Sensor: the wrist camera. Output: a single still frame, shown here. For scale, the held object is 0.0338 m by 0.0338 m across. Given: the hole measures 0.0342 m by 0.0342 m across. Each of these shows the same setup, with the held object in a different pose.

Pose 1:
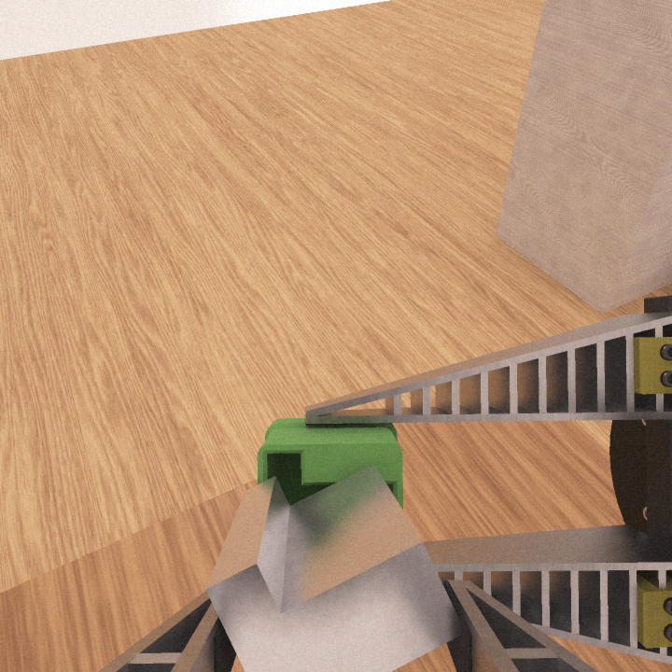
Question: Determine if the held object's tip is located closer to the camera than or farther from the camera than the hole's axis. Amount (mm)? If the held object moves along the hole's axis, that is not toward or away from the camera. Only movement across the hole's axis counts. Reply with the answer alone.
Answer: 0 mm
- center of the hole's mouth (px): [330, 516]
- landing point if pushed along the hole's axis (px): [330, 516]

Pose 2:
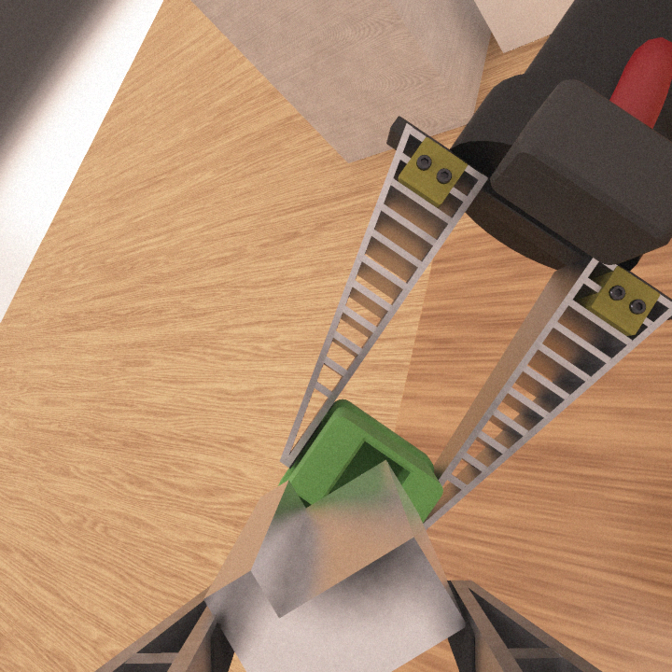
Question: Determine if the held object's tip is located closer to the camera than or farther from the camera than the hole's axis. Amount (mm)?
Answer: 2 mm closer
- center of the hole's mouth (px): [355, 504]
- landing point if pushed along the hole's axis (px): [347, 498]

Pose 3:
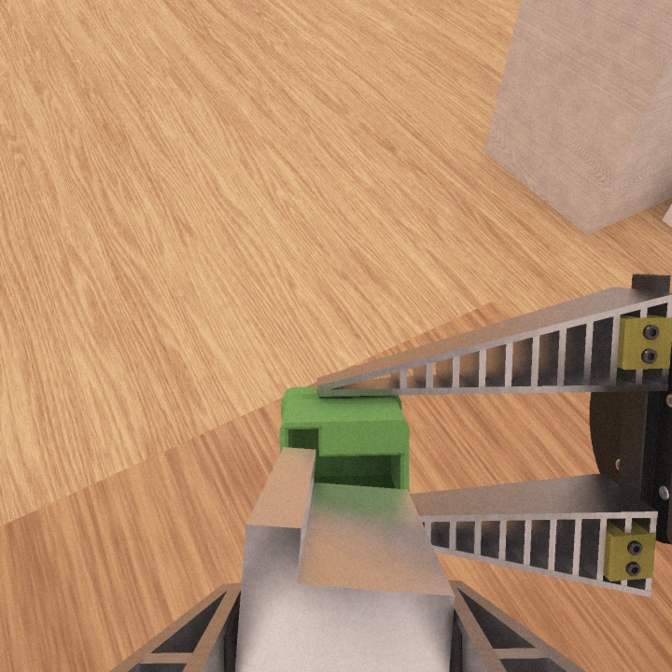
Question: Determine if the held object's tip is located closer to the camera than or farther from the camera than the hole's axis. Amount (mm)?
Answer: 1 mm closer
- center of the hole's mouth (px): [345, 483]
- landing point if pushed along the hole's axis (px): [339, 480]

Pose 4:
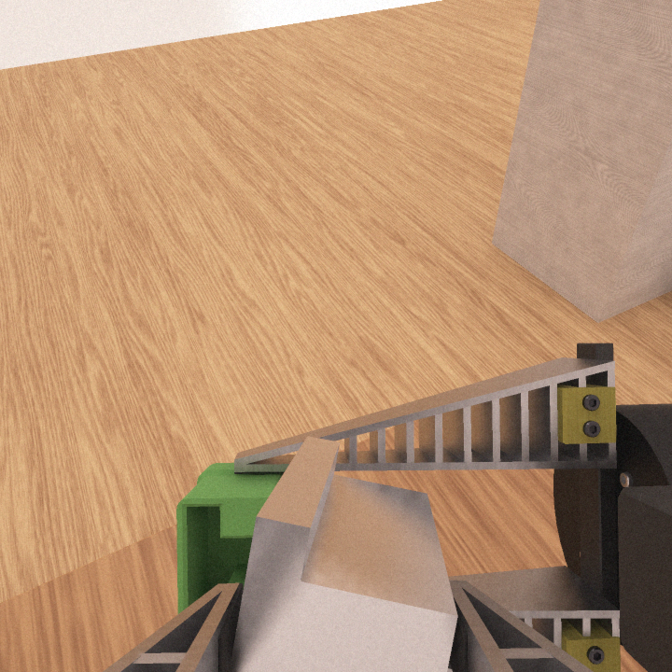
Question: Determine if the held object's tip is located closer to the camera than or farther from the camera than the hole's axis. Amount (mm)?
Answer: 23 mm closer
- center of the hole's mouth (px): [248, 569]
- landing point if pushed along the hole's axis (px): [357, 504]

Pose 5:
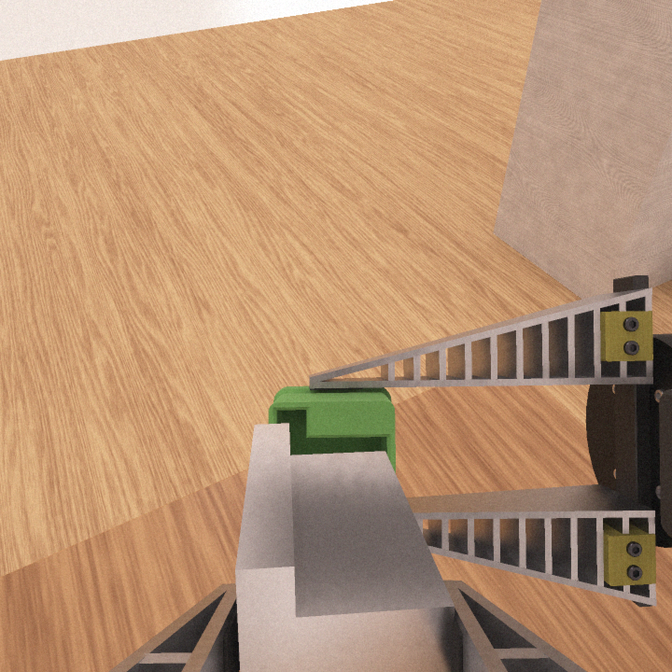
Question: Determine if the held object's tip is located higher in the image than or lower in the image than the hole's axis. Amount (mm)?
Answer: 1 mm higher
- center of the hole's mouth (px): [332, 465]
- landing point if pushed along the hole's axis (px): [324, 460]

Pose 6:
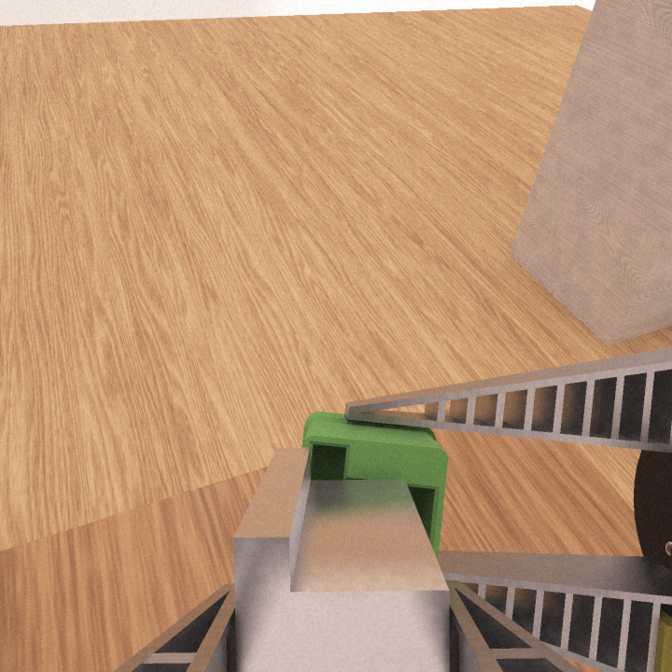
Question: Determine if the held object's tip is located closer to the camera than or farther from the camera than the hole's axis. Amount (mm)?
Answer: 3 mm closer
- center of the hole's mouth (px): [369, 514]
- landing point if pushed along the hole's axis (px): [341, 507]
